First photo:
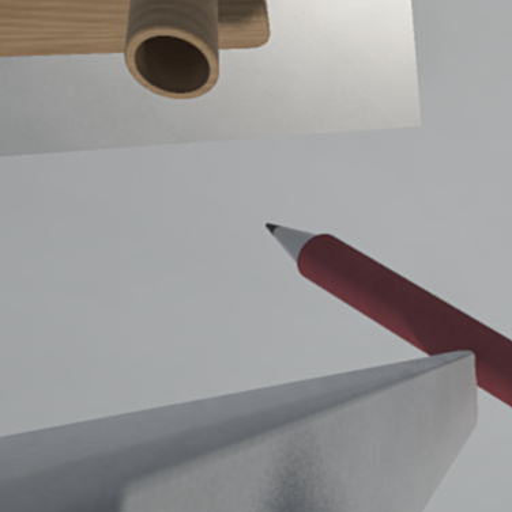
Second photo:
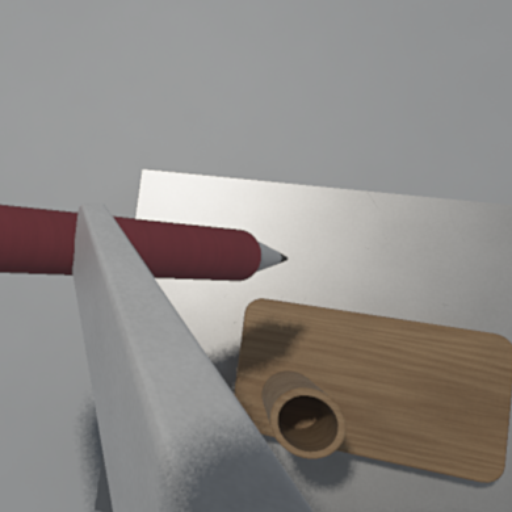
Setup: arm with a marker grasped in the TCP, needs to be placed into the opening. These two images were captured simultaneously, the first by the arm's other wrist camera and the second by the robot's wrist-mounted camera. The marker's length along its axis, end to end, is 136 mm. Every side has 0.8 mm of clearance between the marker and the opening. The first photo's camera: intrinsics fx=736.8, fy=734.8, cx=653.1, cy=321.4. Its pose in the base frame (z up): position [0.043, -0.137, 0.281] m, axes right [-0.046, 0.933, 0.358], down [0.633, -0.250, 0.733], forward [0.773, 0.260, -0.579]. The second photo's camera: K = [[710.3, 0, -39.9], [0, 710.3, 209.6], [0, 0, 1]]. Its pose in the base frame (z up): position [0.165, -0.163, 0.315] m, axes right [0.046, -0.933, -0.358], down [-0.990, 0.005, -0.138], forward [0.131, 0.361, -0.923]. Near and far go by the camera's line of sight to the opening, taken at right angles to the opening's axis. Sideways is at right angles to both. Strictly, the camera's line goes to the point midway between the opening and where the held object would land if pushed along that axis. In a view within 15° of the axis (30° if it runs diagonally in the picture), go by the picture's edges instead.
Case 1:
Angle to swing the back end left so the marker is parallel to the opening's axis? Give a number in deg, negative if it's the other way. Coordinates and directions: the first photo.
32
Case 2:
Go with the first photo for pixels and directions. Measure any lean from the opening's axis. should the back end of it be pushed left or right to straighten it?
left
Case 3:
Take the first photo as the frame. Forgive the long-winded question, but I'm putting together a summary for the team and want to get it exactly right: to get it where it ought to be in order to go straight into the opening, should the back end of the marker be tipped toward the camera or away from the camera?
Away
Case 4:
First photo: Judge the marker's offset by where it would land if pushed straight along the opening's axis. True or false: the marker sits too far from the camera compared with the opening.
True
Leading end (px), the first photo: (267, 225)
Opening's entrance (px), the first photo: (173, 65)
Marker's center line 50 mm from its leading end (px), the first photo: (403, 307)
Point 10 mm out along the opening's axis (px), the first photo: (172, 89)
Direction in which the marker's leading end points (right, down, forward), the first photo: [-0.83, -0.44, 0.35]
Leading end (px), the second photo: (285, 258)
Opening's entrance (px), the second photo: (307, 423)
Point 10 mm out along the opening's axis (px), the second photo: (311, 429)
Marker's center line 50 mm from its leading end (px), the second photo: (154, 249)
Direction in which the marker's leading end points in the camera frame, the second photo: [0.83, 0.08, 0.56]
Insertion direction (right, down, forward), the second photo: [0.36, 0.14, 0.92]
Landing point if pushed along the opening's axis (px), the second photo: (283, 261)
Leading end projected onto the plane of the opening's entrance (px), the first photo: (265, 202)
